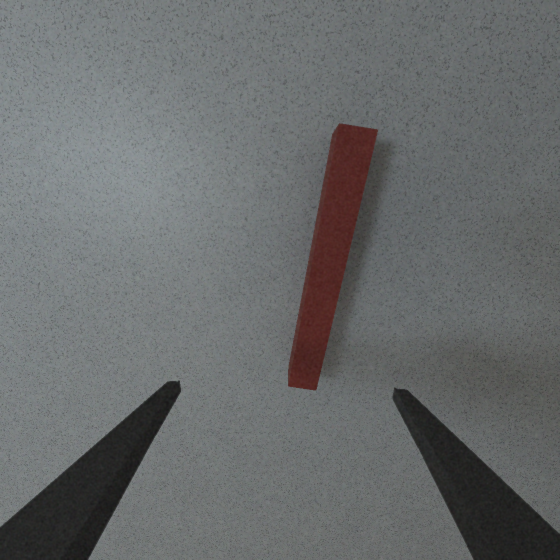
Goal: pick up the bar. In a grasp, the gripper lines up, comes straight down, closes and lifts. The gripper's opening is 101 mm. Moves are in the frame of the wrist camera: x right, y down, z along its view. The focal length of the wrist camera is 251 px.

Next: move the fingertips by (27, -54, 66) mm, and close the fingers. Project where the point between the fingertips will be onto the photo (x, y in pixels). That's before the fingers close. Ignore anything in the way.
(319, 277)

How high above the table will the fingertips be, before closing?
8 mm

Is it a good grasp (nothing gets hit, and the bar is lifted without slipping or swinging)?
Yes.

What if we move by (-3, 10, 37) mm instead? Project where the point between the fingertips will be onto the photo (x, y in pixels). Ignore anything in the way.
(279, 379)
